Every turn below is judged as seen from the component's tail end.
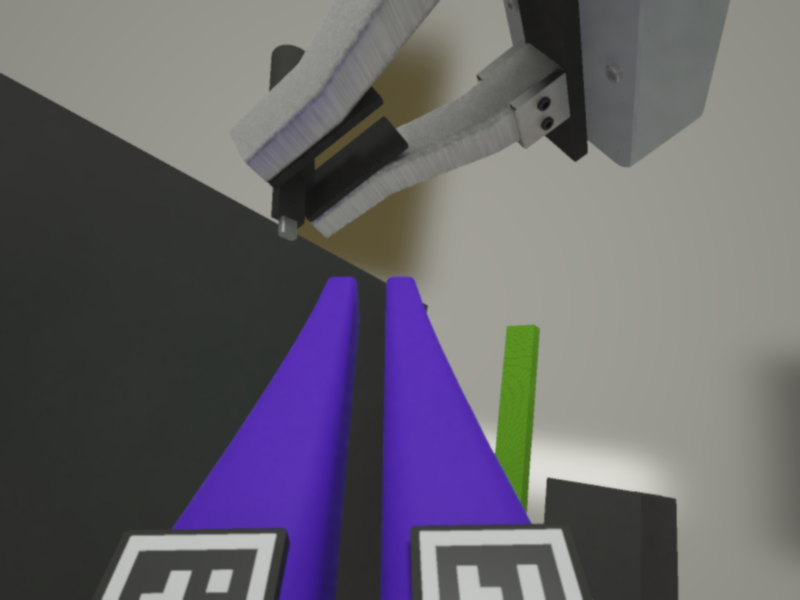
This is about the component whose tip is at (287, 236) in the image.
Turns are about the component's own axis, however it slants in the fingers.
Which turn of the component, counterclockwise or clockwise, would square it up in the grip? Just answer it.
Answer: counterclockwise
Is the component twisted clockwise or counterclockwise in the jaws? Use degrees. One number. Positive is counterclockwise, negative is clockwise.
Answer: -19
